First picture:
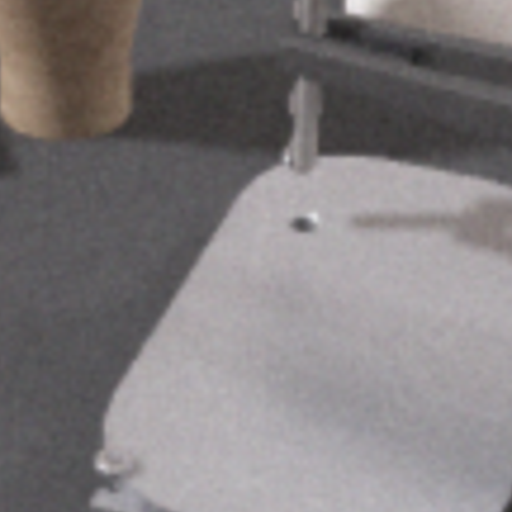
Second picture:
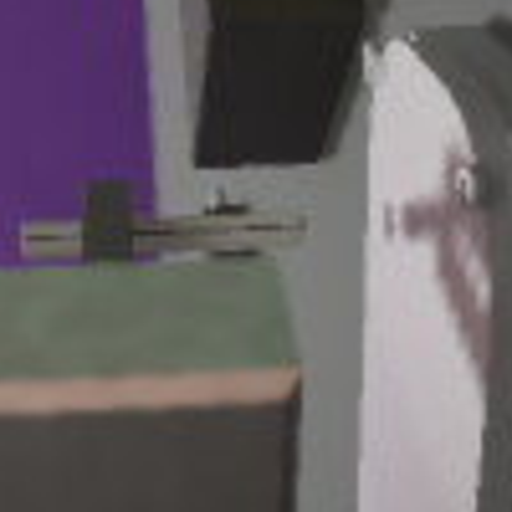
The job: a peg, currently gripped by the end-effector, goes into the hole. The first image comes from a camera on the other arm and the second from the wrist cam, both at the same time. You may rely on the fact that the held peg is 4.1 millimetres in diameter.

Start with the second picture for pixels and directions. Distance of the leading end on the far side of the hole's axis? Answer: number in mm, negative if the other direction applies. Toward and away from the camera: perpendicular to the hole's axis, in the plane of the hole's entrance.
0.8
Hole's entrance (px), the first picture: (304, 222)
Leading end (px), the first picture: (302, 173)
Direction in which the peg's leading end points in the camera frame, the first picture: [-0.05, 0.90, 0.44]
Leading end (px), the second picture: (308, 228)
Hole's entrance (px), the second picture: (388, 222)
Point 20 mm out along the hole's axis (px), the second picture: (213, 231)
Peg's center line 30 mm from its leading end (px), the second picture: (43, 240)
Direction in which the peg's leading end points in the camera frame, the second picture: [1.00, -0.04, 0.04]
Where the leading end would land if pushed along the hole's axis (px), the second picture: (386, 224)
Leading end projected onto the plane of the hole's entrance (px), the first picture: (299, 223)
